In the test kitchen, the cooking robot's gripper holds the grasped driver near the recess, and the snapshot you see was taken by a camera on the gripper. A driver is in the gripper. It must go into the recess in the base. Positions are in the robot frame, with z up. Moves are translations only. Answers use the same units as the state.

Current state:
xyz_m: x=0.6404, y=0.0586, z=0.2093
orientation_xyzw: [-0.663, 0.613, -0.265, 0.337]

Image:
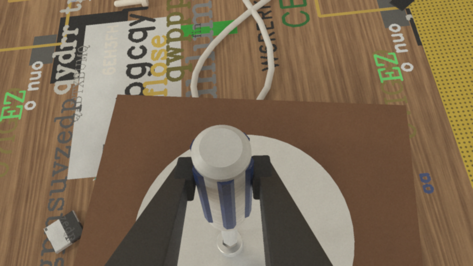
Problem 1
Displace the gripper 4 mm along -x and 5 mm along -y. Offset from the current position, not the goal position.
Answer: x=-0.0040, y=-0.0050, z=0.0000
